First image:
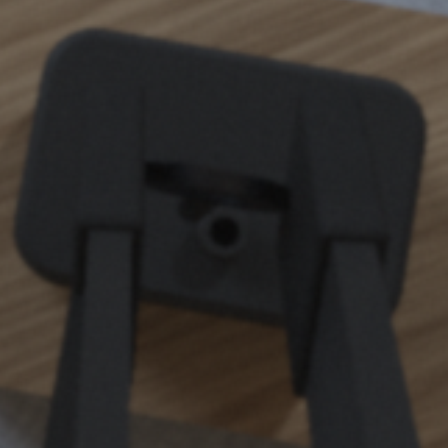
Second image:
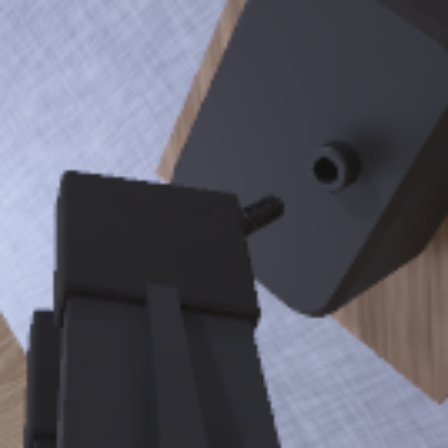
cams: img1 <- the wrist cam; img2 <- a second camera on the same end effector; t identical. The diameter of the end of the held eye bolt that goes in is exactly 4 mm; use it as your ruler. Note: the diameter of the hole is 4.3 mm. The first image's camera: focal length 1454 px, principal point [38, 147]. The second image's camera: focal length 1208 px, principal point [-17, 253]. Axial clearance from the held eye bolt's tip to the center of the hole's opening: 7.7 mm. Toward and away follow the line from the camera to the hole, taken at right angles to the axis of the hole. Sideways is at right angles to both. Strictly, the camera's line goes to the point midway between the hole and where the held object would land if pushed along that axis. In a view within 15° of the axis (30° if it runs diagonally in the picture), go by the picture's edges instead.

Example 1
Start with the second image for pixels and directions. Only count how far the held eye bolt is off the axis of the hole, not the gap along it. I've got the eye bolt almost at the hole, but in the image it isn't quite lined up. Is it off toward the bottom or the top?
bottom
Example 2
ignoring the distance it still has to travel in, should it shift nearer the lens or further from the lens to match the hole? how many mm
nearer the lens, 5.6 mm
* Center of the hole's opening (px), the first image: [224, 231]
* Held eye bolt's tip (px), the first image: [192, 208]
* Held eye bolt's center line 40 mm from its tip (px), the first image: [219, 181]
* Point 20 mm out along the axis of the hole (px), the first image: [239, 222]
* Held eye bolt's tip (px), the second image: [274, 206]
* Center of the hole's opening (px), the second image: [325, 170]
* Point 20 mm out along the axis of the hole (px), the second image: [247, 212]
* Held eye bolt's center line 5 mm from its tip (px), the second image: [254, 217]
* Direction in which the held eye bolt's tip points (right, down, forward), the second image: [0.72, -0.34, 0.60]
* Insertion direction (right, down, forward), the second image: [0.72, -0.34, 0.60]
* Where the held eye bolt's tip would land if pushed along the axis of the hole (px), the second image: [302, 191]
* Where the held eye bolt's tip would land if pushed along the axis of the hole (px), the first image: [188, 212]
